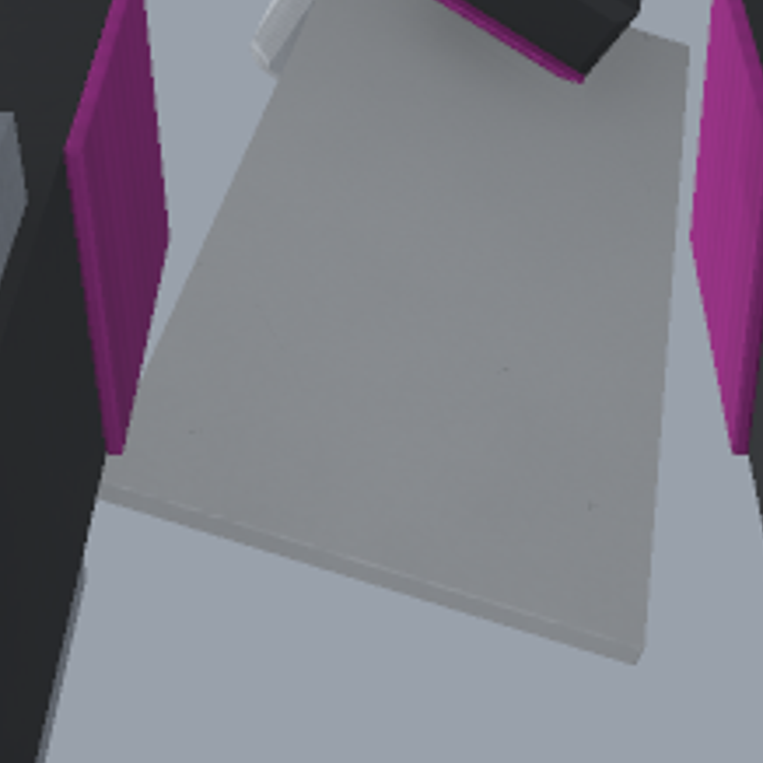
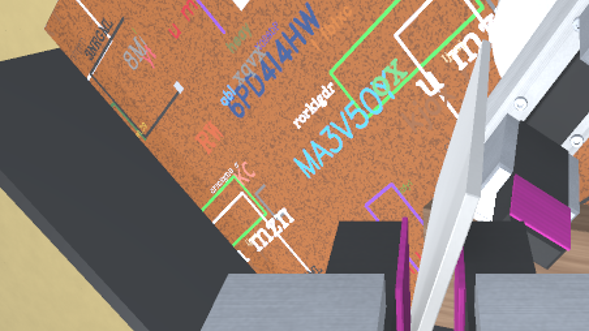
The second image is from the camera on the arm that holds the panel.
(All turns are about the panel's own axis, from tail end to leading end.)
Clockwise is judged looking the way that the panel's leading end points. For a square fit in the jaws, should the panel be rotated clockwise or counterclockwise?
counterclockwise

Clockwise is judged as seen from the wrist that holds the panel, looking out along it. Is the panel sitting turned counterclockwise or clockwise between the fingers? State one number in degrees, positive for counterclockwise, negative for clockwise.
-16

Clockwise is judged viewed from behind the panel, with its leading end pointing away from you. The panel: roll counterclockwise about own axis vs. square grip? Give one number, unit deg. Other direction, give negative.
-16
